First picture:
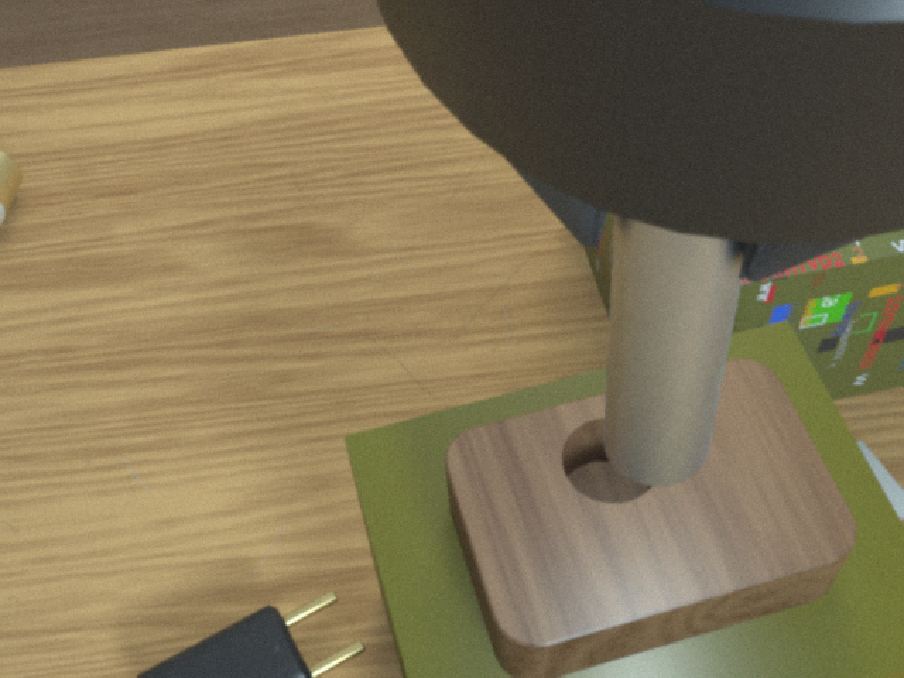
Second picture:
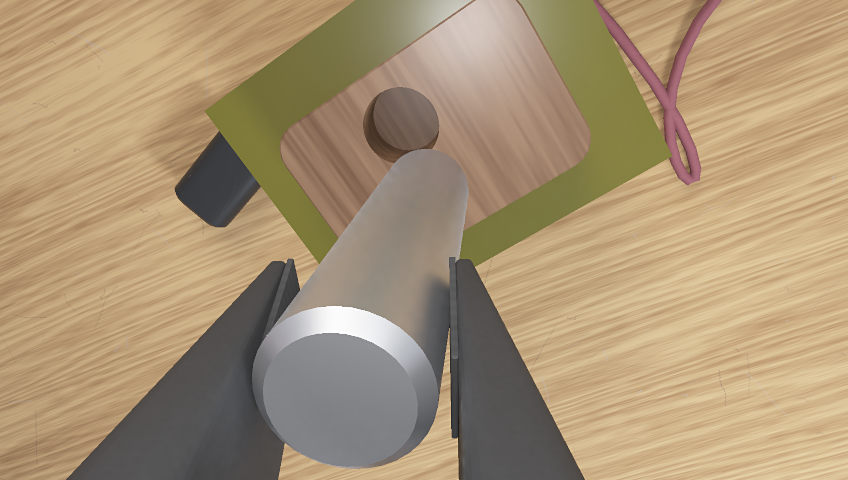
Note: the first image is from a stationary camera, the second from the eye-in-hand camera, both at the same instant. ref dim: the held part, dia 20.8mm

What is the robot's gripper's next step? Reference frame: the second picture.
Swing the held part's back end 2 degrees right, pivoting on its tip. Shift the held part 0.0095 m left and 0.0108 m up in the image. Then slide it straight in.
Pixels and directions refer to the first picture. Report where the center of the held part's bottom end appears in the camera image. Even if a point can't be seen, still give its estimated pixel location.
(655, 445)
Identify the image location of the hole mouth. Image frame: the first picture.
(610, 459)
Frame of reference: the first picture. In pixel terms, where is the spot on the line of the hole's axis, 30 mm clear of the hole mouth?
(621, 388)
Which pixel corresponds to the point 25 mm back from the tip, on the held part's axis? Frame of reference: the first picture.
(664, 374)
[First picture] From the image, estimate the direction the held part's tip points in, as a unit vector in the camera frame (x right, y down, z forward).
[0.08, 0.59, 0.80]
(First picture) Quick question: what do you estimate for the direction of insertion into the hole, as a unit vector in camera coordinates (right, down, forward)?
[0.04, 0.58, 0.82]
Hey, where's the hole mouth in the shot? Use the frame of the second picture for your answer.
(401, 126)
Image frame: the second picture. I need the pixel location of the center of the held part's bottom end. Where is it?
(427, 188)
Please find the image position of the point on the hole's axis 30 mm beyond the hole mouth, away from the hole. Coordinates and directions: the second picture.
(388, 146)
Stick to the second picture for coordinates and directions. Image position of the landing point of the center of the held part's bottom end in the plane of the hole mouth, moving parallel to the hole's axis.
(433, 163)
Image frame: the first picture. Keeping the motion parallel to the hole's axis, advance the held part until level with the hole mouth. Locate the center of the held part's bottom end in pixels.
(642, 511)
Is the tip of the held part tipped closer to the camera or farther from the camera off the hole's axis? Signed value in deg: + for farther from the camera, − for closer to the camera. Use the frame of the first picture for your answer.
-1
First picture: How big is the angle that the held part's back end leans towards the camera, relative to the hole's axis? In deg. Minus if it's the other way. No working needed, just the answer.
-1
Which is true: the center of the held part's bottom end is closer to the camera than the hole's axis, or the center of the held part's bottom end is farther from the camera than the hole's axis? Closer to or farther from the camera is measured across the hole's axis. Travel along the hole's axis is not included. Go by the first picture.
closer
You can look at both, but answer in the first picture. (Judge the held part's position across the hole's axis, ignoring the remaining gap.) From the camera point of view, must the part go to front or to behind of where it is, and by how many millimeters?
To behind, 11.4 mm
